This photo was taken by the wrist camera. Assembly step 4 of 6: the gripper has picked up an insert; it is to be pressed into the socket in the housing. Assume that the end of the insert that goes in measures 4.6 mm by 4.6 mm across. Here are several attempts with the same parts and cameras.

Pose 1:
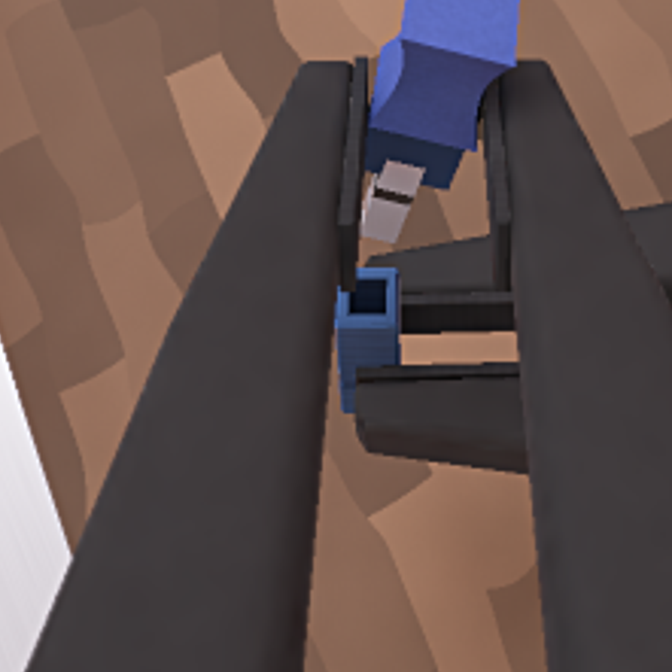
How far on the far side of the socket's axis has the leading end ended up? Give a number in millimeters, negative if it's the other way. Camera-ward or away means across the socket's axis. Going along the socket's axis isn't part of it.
-0.1
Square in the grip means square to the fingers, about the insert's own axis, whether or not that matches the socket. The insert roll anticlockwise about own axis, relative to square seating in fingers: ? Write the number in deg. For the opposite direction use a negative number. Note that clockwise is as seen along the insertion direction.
-7
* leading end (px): (378, 223)
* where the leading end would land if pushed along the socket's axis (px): (381, 295)

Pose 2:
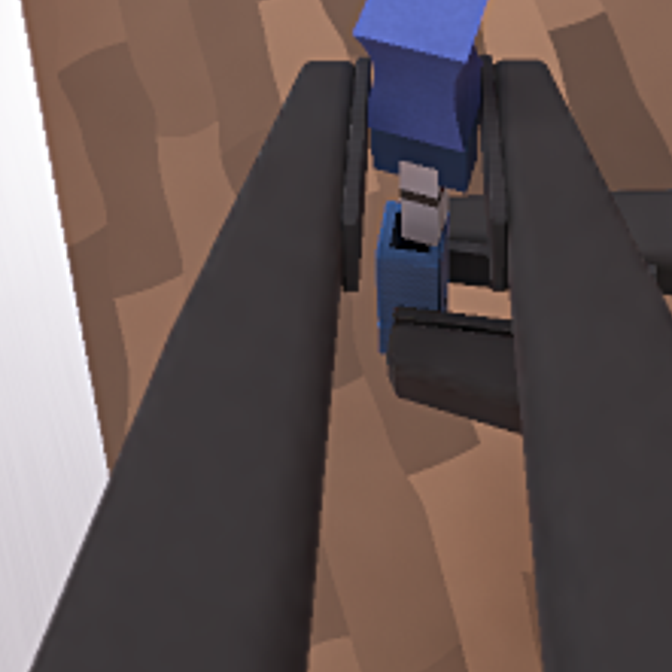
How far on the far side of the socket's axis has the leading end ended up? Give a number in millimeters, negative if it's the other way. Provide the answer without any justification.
0.6
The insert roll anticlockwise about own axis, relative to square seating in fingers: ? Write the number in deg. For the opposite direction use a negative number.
-17
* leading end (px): (424, 226)
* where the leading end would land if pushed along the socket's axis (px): (424, 227)

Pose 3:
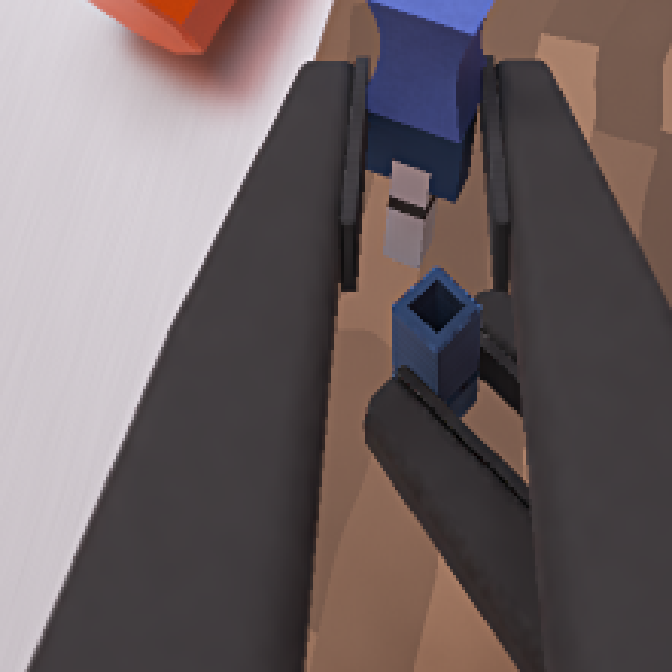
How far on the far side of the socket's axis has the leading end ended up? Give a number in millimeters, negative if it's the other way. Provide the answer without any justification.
4.0
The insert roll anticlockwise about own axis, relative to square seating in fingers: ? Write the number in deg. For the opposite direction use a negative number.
-22
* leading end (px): (407, 248)
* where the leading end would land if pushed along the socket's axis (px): (407, 275)

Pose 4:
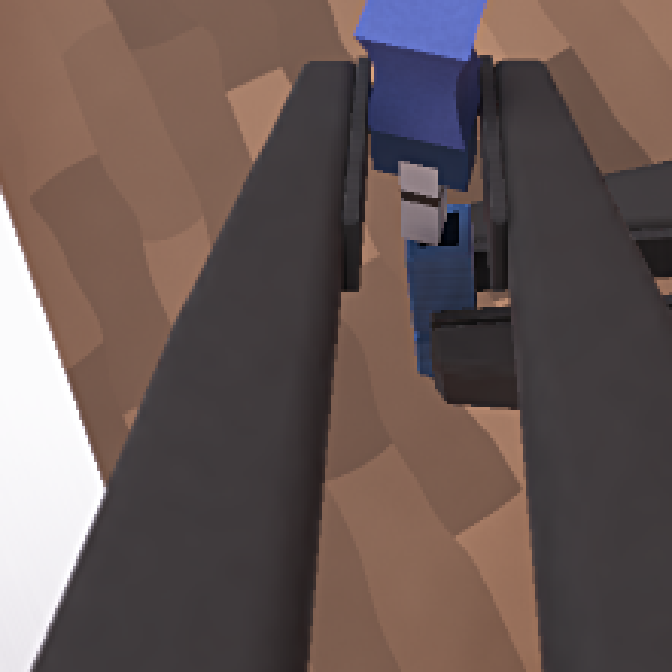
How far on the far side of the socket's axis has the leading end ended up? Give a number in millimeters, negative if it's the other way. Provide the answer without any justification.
0.1
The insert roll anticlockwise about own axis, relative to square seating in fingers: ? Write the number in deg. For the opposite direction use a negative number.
-15
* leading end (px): (424, 226)
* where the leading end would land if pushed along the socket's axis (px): (424, 229)

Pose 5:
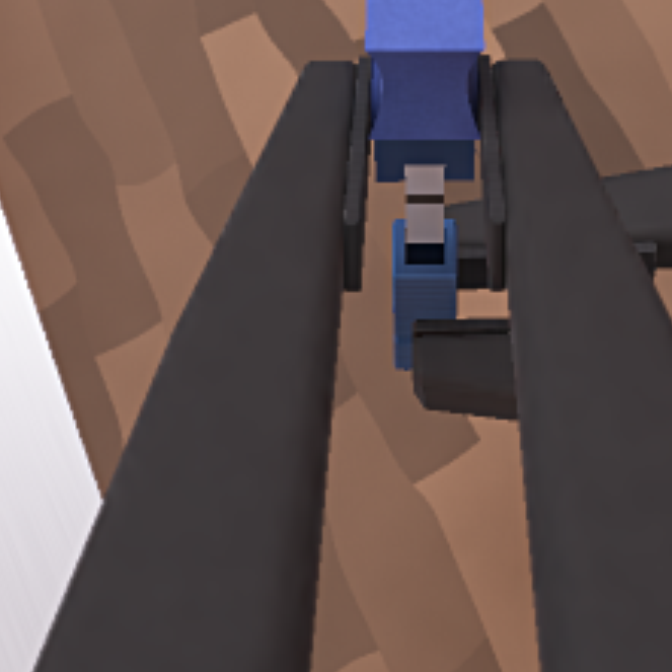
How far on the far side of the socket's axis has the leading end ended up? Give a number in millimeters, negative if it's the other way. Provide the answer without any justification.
0.0
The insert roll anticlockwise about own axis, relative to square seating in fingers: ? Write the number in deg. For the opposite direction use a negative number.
0
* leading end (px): (424, 226)
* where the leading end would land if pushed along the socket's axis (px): (424, 246)

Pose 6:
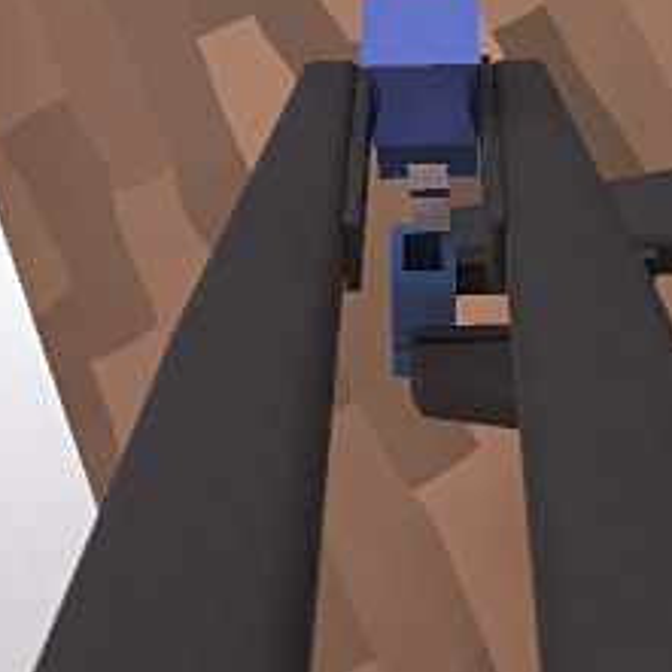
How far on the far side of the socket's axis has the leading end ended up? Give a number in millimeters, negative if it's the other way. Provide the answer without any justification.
3.4
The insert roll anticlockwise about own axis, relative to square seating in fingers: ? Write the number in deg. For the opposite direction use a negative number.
0
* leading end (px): (431, 214)
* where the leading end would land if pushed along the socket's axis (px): (431, 226)

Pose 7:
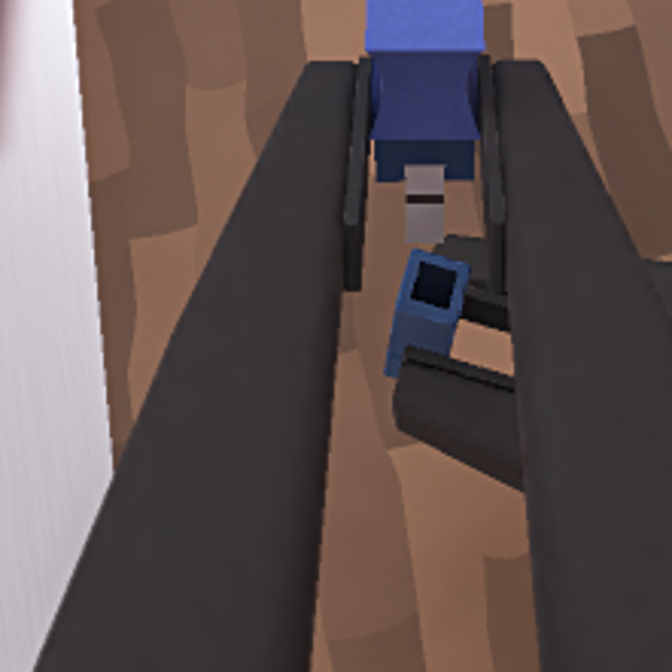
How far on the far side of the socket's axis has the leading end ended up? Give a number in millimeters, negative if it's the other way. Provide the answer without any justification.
2.6
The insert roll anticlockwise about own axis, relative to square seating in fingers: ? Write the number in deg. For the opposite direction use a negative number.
0
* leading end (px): (424, 226)
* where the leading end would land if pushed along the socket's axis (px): (418, 260)
